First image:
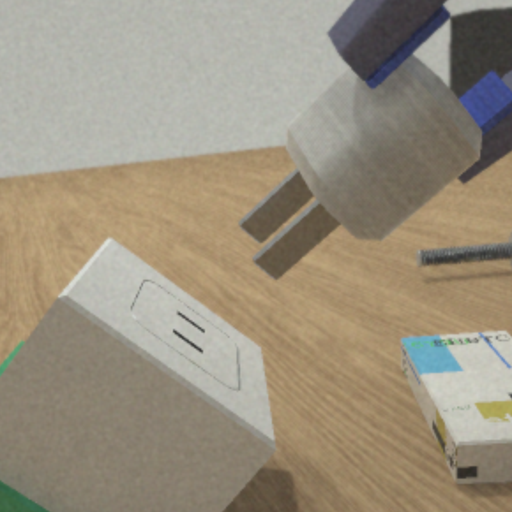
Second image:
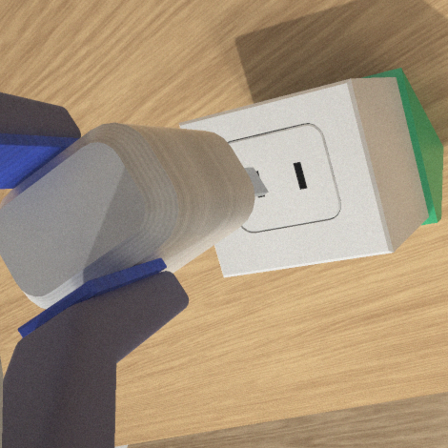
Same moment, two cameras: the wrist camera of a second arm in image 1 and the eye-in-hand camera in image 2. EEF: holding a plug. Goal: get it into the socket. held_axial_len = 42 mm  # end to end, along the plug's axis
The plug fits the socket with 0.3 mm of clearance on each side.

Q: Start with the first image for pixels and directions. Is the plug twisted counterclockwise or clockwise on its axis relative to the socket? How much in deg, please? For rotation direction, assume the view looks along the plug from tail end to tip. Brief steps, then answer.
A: Across its tip, its midline runs from (244,242) to (266,260)
Matched to the socket, that would run from (244,239) to (267,263)
So it's rolled about 22° counterclockwise
=> 22° counterclockwise
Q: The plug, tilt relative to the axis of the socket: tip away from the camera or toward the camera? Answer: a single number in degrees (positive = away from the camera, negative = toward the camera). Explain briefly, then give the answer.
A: If it were straight, the plug would be seen about 83° from end-on
It's seen about 77° from end-on
Its tail end leans 83 - 77 = 6° toward the camera, so its tip points away from the camera
=> 6
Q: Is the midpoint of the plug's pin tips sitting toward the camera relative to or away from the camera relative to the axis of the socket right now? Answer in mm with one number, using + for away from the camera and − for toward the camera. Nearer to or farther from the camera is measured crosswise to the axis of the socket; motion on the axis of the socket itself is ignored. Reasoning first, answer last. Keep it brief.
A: The first image: tip at (255,251), socket at (189,331)
The second image: tip at (236,197), socket at (278,180)
Let g be the gap along the axis, d the offset away from the first image's camera, and s the offset to the right in the first image
s ≈ 0.5 mm
In the first image it looks 19.4 mm out along the axis: 0.96 g + 0.27 d = 19.4
In the second image it looks 9.5 mm out along the axis: 0.56 g + 0.8 d - 0.23 s = 9.5
Solving: g = 21.0 mm, d = -2.6 mm
=> -2.6
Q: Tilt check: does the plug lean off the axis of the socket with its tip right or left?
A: Left
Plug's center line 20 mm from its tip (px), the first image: (336,177)
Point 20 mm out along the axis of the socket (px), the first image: (252,252)
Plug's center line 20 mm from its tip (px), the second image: (175,205)
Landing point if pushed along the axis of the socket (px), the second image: (287,178)
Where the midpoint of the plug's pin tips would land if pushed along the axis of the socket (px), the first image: (189,335)
